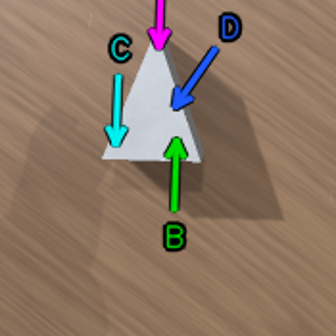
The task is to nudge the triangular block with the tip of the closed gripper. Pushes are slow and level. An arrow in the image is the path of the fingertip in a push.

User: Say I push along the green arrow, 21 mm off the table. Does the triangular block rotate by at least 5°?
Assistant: Yes
